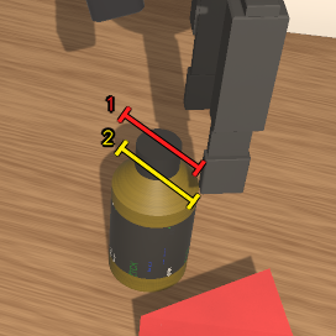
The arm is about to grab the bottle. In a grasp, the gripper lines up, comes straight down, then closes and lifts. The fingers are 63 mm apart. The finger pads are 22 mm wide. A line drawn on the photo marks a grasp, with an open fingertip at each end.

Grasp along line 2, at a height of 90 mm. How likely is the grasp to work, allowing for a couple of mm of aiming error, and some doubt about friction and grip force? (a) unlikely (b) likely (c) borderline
b
